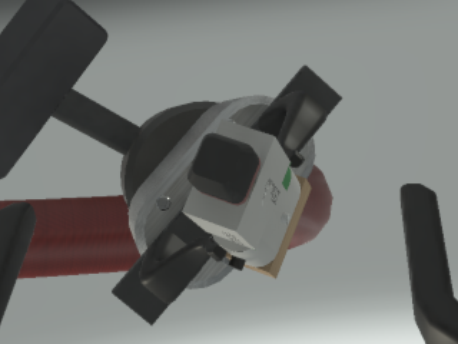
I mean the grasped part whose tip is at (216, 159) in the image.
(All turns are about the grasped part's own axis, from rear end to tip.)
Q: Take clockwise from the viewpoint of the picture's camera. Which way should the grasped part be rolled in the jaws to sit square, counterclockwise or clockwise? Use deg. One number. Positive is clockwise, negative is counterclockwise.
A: 19
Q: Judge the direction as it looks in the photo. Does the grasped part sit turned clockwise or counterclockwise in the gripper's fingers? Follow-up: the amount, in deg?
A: Counterclockwise, 19 degrees
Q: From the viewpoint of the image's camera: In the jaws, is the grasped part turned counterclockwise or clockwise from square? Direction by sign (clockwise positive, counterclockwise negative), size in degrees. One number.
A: -19
